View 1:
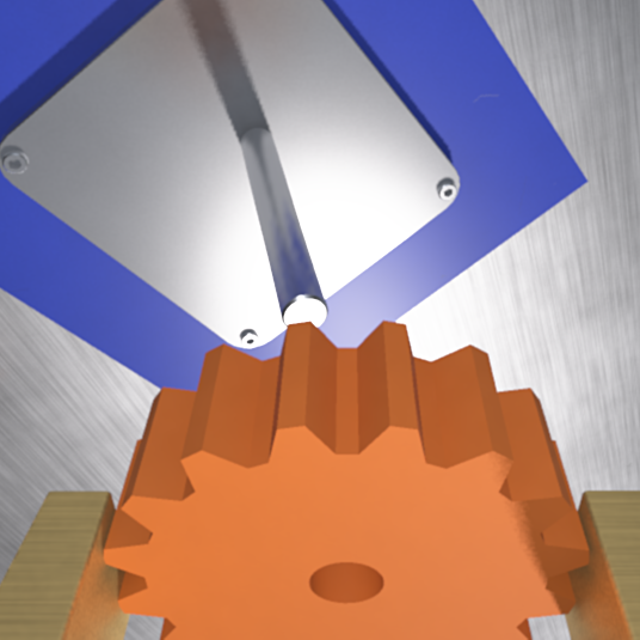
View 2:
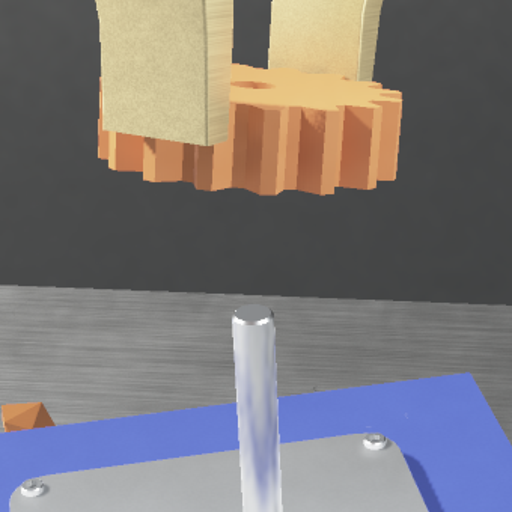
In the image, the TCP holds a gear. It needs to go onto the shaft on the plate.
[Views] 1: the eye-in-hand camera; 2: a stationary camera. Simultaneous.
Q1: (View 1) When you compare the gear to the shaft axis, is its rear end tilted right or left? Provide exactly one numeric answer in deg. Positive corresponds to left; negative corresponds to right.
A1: 13
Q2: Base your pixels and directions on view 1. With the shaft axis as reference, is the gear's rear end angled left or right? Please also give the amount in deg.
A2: 13 deg left
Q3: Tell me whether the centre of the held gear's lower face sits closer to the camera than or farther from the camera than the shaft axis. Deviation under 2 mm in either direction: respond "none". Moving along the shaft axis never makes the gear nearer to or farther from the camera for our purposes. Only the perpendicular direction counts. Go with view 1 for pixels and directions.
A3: none
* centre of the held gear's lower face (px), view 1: (346, 473)
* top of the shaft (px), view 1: (305, 315)
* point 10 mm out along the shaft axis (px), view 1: (317, 358)
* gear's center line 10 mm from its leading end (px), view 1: (346, 547)
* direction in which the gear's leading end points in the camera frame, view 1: [0.00, -0.53, 0.85]
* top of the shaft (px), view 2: (252, 312)
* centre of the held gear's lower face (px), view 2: (248, 162)
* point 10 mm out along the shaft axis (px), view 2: (250, 266)
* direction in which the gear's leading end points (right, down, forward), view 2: [-0.07, 0.95, 0.29]
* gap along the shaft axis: 31.2 mm
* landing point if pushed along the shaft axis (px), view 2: (255, 312)
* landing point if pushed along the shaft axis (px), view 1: (302, 314)
